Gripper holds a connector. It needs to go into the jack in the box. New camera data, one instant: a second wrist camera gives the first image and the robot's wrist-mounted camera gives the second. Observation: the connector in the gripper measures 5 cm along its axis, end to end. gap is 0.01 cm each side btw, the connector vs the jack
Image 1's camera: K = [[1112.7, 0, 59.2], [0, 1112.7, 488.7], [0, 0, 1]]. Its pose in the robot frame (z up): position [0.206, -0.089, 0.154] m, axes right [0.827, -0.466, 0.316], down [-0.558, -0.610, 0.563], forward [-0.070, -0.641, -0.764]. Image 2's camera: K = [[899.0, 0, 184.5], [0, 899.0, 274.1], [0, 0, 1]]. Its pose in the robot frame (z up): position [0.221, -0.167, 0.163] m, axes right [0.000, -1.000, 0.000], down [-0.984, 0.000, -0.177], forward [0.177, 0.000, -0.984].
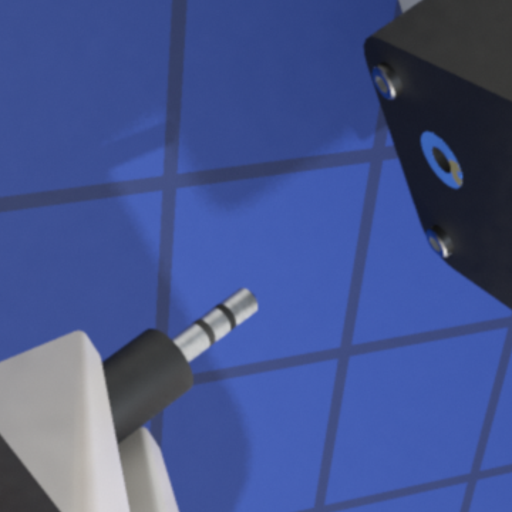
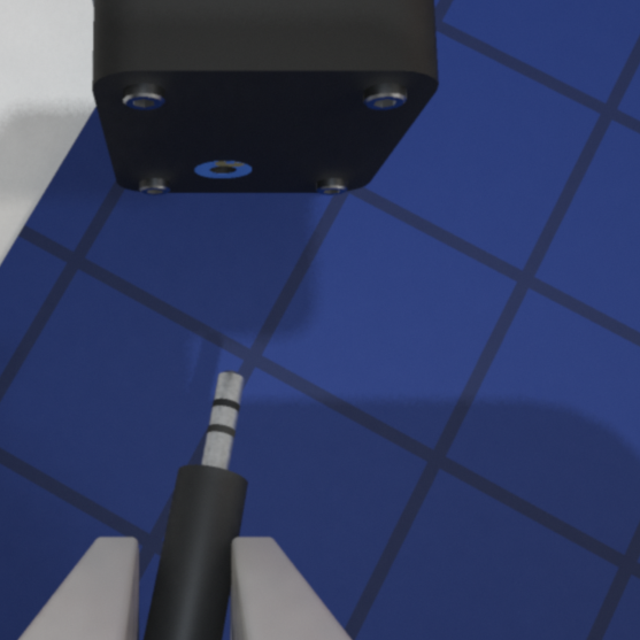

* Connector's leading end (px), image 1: (250, 298)

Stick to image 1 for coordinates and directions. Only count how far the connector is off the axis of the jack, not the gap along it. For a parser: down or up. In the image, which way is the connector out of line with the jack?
down

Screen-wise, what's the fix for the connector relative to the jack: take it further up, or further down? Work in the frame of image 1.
Take it further up on the screen.
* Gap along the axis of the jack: 27.9 mm
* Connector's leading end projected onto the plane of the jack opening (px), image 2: (230, 169)
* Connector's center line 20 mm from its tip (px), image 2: (204, 525)

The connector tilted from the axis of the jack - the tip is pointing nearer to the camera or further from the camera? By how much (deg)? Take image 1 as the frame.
Further, 22°
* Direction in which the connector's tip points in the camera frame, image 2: [0.19, -0.86, 0.48]
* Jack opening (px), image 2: (223, 169)
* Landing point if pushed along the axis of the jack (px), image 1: (443, 166)
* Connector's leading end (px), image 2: (232, 374)
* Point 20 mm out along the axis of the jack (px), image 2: (224, 314)
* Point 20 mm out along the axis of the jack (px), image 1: (301, 255)
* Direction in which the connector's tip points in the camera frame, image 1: [0.76, -0.58, 0.30]
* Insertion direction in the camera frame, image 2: [0.00, -0.98, 0.18]
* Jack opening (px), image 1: (441, 160)
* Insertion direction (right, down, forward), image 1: [0.83, -0.56, -0.07]
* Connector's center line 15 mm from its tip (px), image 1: (161, 364)

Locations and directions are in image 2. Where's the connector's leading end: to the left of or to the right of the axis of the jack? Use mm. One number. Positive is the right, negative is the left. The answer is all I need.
1.0
